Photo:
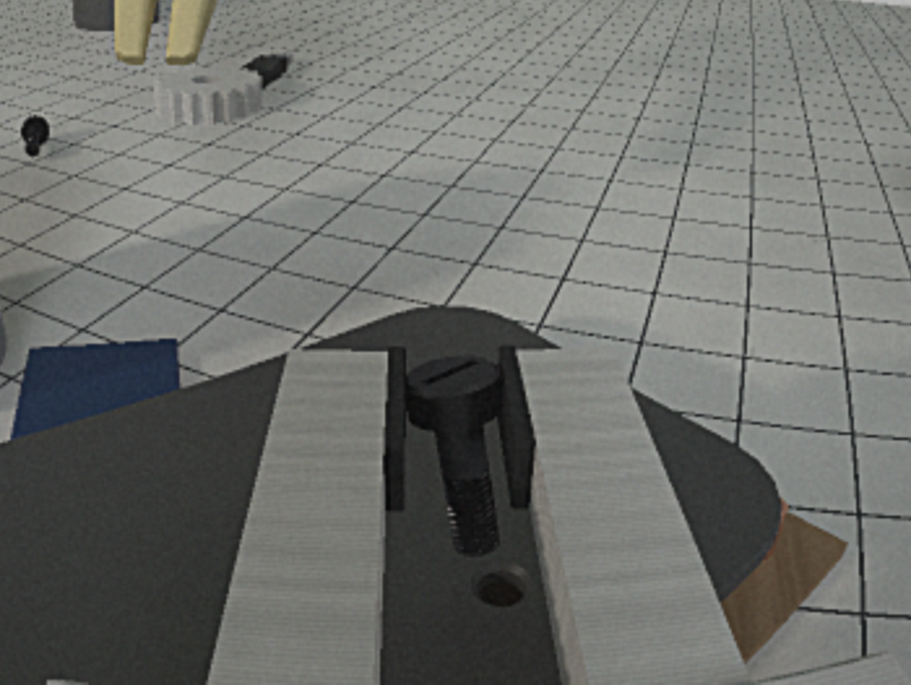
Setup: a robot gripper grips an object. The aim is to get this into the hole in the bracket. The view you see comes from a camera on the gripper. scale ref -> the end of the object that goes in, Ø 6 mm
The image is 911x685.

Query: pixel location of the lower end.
[477, 544]

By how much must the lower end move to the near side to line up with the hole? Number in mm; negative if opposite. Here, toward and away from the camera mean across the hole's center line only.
-0.6

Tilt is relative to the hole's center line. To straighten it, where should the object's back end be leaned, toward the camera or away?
It should be leaned toward the camera.

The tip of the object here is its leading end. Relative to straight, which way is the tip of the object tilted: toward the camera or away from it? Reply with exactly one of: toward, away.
toward

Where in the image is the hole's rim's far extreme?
[503, 566]

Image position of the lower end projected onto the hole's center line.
[506, 543]

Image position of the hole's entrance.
[502, 584]

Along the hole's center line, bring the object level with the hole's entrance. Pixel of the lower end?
[474, 585]

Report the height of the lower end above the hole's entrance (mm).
8.4 mm

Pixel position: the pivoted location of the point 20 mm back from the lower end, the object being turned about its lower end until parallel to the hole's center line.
[484, 427]
